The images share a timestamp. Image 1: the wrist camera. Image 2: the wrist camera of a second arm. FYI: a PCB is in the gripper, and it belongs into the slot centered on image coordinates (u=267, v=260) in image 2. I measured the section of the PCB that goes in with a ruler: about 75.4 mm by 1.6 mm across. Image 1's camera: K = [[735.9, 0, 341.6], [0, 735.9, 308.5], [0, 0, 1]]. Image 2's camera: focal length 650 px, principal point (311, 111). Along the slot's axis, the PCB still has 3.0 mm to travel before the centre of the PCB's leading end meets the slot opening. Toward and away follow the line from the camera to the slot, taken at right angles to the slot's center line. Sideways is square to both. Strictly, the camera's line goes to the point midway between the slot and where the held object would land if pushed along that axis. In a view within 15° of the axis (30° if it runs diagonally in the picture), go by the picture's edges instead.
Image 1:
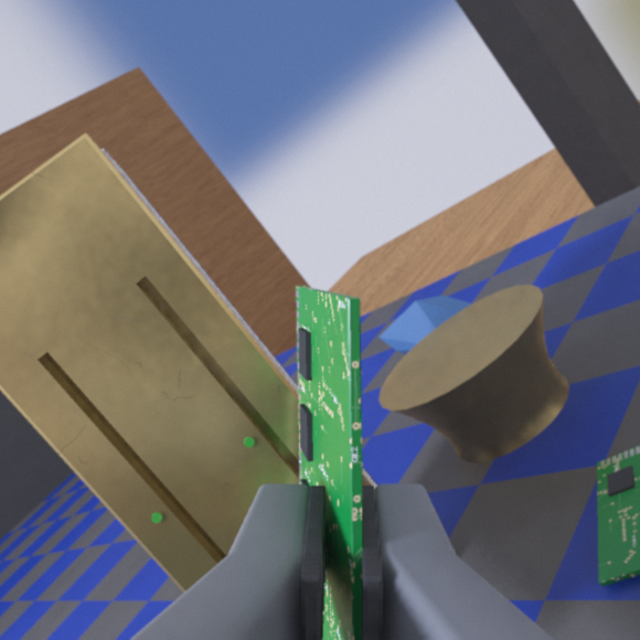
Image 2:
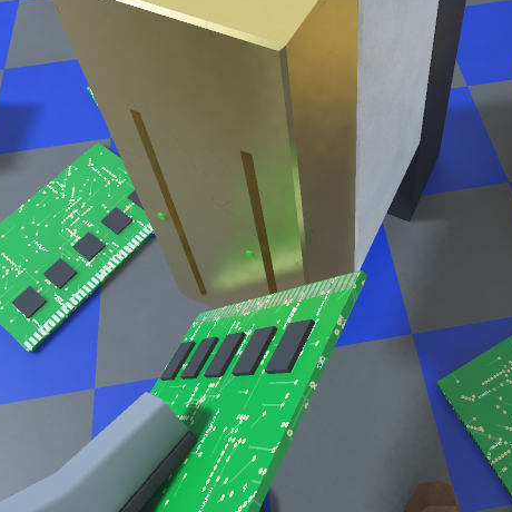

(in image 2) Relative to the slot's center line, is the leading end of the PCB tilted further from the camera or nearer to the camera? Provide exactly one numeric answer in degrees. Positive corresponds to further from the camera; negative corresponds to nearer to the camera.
0.9

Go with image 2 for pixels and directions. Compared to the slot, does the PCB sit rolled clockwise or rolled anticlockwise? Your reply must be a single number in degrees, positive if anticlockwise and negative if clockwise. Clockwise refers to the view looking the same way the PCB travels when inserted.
-37.2

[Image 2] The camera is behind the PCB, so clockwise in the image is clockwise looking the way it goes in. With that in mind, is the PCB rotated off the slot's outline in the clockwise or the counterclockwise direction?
It's rotated off in the clockwise direction.

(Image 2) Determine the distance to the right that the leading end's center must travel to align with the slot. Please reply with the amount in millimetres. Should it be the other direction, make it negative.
-3.8

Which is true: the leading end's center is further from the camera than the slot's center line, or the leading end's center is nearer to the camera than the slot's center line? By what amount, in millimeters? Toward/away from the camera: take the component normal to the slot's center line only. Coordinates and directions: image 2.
further, 11.1 mm

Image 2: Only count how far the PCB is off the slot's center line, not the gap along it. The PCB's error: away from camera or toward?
Away from the camera.

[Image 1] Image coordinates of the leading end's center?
(303, 475)

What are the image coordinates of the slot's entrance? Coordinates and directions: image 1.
(264, 429)

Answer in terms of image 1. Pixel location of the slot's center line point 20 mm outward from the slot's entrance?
(275, 455)

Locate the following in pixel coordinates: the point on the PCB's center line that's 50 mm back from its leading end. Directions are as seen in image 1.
(354, 582)

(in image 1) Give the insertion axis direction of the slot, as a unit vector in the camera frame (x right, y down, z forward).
[-0.19, -0.07, 0.98]

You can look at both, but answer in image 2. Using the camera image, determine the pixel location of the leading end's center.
(266, 297)

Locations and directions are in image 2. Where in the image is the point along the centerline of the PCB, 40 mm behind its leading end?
(164, 480)

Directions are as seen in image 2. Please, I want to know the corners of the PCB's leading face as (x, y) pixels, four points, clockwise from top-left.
(201, 312), (356, 270), (362, 275), (206, 315)

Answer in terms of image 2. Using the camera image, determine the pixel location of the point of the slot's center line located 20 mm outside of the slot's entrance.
(218, 345)

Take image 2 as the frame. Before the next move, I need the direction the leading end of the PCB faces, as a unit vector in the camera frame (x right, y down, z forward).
[0.43, -0.68, 0.59]

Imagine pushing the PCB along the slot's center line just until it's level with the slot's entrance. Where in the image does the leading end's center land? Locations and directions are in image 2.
(273, 286)

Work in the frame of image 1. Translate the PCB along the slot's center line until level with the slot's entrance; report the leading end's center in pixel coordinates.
(301, 471)
